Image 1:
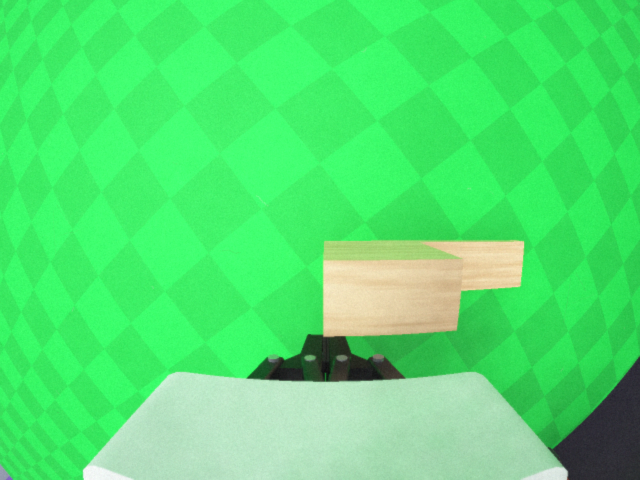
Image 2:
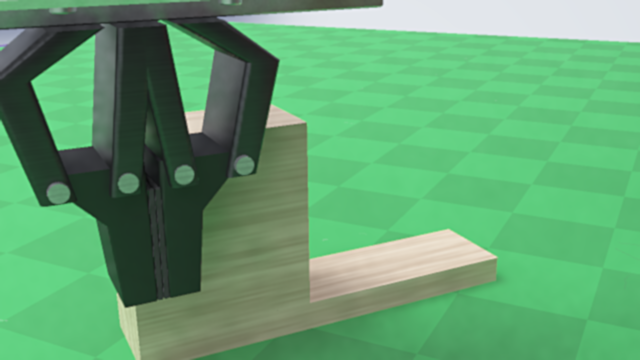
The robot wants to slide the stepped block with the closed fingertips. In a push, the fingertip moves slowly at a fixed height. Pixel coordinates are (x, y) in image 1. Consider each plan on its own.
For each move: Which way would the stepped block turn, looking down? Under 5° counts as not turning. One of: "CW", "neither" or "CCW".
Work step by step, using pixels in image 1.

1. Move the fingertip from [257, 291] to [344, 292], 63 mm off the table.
Center of mass: [398, 276]
Looking along the push, its line passes 1 mm left of the center of mass.
That leaves almost no lever to turn it.
Answer: neither

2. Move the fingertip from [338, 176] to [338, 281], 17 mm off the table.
Center of mass: [398, 276]
Looking along the push, its line passes 31 mm right of the center of mass.
Pushing on the right turns it counterclockwise.
Answer: CCW
